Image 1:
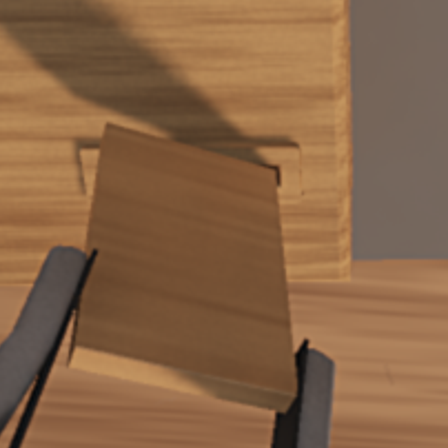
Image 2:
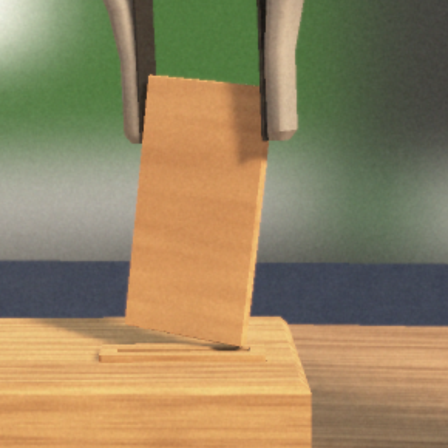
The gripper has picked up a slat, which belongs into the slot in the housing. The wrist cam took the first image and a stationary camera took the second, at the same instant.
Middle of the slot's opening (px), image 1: (192, 177)
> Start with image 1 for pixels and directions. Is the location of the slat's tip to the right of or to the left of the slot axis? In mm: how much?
Left, 1 mm
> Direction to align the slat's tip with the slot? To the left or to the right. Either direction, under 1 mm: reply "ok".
Right
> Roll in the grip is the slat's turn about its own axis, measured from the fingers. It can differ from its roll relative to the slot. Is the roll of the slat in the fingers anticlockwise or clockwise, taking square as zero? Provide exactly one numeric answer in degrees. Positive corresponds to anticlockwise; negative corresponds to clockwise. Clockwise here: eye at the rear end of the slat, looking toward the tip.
6.1
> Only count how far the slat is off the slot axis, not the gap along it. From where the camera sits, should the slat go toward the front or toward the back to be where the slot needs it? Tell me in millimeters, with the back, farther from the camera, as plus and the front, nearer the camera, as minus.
+5 mm
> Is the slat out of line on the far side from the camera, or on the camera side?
On the camera side, 5 mm.
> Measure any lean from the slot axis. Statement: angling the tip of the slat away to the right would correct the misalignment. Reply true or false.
true
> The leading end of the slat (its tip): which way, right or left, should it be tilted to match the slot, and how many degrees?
Right, 6.3°
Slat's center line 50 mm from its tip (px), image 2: (208, 107)
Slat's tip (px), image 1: (190, 154)
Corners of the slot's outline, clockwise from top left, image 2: (117, 347), (248, 347), (248, 351), (116, 351)
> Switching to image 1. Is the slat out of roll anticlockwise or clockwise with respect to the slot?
Clockwise
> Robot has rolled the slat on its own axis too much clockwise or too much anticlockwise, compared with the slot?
clockwise
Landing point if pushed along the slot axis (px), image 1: (191, 148)
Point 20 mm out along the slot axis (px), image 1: (176, 245)
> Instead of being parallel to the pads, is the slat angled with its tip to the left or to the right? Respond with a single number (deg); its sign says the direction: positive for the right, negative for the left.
-7.6
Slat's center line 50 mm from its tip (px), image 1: (186, 352)
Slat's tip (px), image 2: (184, 334)
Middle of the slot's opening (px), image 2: (182, 349)
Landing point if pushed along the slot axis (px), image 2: (184, 343)
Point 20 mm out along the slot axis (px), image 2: (181, 257)
